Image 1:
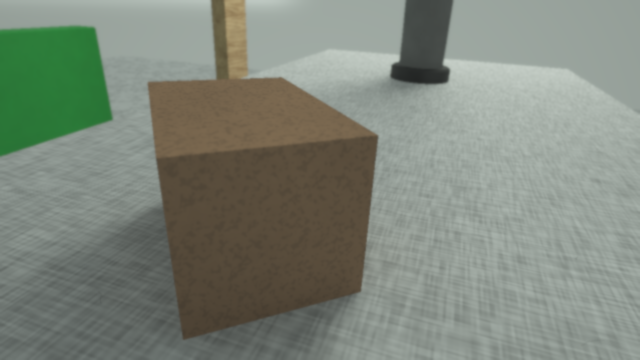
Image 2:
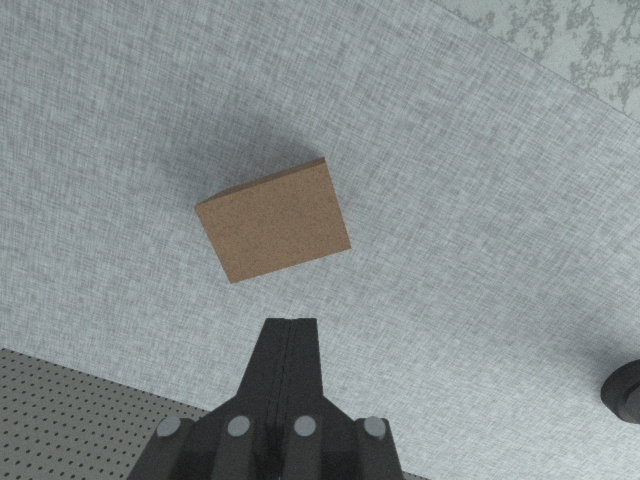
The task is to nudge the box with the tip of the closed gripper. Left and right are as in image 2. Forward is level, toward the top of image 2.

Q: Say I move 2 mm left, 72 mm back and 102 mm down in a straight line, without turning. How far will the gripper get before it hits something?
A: All the way
